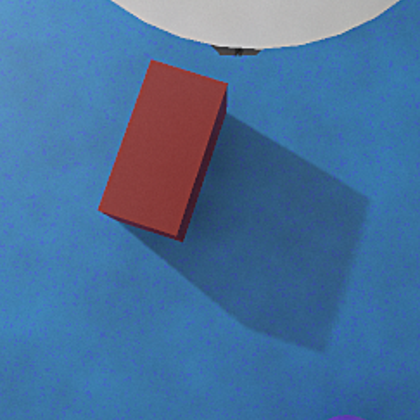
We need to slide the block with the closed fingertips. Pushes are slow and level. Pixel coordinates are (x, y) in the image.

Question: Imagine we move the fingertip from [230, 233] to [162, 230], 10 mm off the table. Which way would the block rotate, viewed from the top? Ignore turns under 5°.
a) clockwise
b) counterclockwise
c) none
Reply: a
